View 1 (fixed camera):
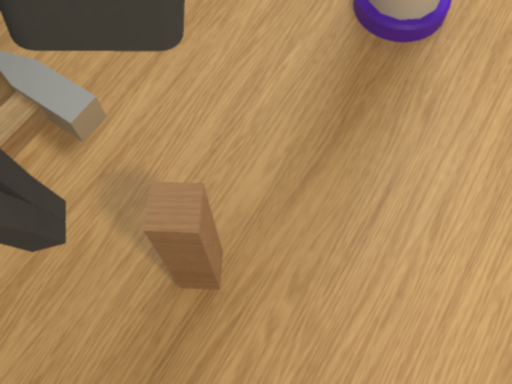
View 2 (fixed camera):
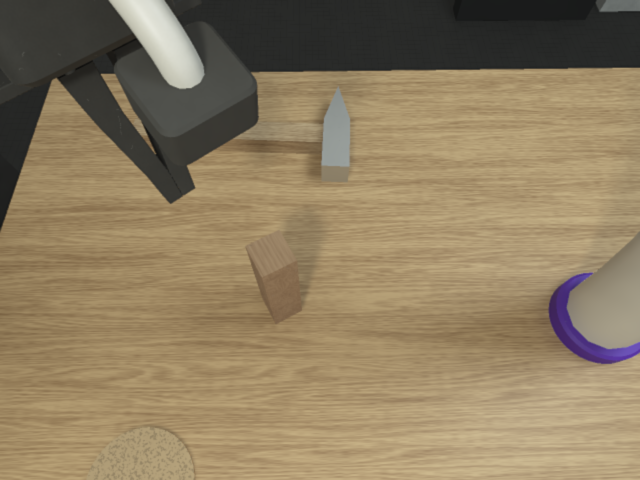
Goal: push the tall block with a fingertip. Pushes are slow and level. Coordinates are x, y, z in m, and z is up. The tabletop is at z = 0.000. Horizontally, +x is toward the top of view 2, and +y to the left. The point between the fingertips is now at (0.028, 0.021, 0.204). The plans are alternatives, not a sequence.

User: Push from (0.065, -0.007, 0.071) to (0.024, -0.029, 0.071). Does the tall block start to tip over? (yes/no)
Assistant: yes

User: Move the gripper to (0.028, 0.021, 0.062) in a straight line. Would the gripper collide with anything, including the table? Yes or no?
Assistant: No

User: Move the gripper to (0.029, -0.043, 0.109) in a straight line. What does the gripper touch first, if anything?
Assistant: The tall block

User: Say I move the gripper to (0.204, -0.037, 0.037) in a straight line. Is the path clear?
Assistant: Yes
